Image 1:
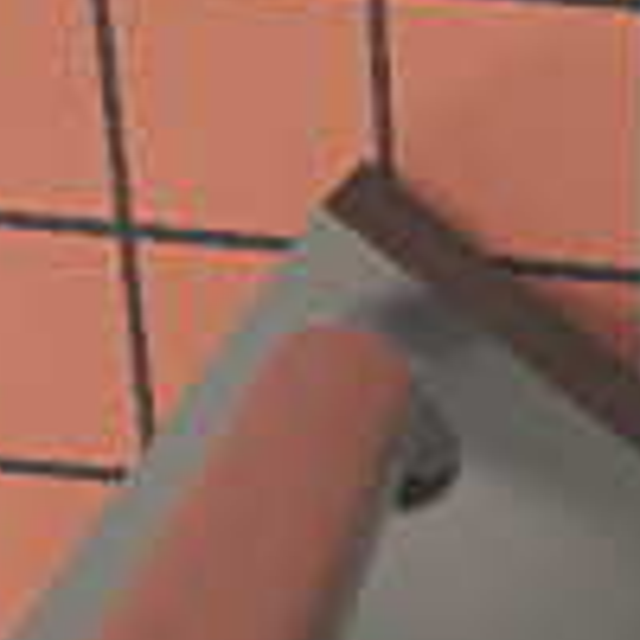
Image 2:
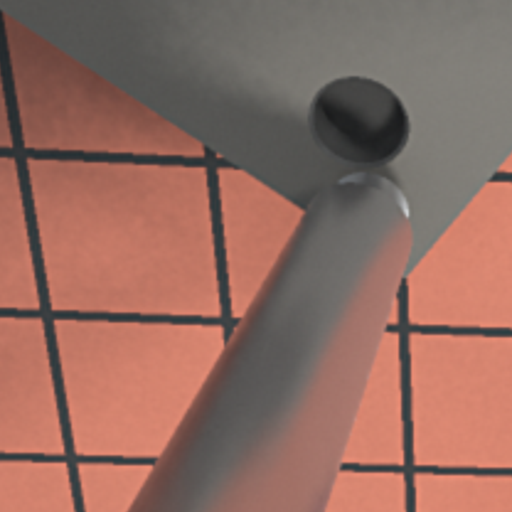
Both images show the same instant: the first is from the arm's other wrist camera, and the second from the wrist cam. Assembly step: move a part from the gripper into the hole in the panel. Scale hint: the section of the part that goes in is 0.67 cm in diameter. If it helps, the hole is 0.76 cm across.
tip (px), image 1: [359, 363]
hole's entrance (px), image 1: [393, 449]
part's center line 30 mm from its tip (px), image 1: [242, 610]
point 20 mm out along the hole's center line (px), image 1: [290, 596]
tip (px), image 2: [369, 207]
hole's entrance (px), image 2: [359, 123]
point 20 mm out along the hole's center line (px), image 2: [331, 236]
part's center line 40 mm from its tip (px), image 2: [254, 460]
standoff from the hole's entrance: 2.7 mm
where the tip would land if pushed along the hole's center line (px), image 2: [372, 192]
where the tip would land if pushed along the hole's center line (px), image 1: [372, 346]
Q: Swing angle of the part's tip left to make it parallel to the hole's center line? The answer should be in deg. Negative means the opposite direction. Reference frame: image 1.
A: -5
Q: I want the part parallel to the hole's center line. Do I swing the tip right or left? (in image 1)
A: right
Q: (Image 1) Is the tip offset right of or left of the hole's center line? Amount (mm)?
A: left, 0.5 mm
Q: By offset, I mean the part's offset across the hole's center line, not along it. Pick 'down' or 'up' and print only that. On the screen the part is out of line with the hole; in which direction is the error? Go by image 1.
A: up
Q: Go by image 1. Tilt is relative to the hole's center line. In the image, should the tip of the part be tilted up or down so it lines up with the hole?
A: down
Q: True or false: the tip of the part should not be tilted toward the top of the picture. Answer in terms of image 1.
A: True
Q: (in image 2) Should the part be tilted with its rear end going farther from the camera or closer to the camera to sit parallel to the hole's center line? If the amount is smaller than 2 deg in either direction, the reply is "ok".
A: ok
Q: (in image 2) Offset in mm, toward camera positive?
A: -6.0 mm
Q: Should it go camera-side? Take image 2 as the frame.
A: Yes.
